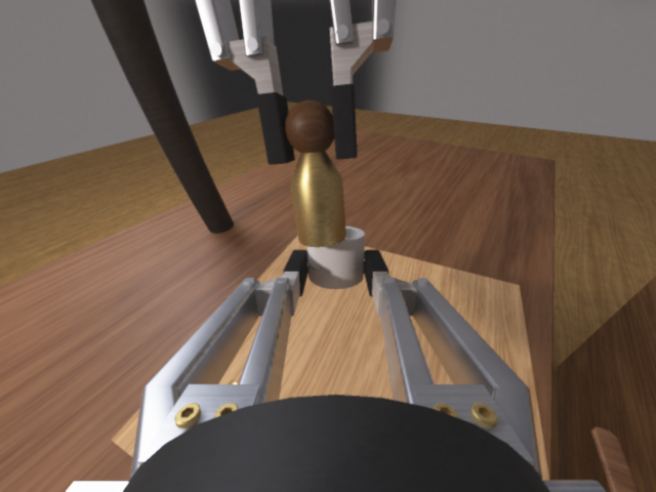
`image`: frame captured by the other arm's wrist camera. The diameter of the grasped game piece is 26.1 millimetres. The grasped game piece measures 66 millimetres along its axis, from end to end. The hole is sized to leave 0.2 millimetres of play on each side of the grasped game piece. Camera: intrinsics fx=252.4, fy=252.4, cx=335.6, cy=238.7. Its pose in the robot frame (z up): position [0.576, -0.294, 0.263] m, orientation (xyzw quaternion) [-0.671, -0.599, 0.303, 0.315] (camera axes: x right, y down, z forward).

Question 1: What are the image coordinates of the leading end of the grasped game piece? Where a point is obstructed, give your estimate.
(322, 237)
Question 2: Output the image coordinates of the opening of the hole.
(336, 232)
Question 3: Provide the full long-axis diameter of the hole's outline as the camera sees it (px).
43 px
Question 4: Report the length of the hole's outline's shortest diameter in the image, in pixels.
12 px
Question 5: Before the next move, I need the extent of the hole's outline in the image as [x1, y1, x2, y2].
[314, 227, 357, 238]
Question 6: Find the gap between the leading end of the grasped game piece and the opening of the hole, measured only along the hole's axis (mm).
2 mm
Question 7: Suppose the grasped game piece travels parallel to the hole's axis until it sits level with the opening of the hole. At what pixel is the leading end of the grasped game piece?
(322, 242)
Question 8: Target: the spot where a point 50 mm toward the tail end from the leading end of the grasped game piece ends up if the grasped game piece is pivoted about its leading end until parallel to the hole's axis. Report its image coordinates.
(321, 138)
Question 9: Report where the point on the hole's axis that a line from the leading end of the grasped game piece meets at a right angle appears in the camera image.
(336, 228)
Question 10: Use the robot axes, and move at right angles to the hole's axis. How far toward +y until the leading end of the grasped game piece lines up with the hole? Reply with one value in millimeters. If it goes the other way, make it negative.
9
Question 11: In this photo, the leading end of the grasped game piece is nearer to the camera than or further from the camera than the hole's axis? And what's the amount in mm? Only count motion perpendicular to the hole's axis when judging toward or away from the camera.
Can't tell exactly from this view: probably between 23 mm nearer and 13 mm nearer. A closer look or another angle would help.
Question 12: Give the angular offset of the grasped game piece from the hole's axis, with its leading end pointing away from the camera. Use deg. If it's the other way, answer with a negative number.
5
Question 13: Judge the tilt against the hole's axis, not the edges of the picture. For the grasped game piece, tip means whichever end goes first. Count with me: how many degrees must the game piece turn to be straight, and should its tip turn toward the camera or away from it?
5 degrees, toward the camera.
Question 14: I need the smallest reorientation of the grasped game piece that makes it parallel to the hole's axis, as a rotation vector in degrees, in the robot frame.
[-5, -4, -2]
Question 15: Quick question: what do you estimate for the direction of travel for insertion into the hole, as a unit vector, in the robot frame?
[0.35, -0.06, -0.93]
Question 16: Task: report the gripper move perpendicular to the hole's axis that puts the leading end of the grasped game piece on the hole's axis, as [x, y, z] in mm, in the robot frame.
[-16.8, 8.8, -7.0]
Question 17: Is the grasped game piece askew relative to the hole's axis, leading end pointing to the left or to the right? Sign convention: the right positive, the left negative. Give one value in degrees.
5
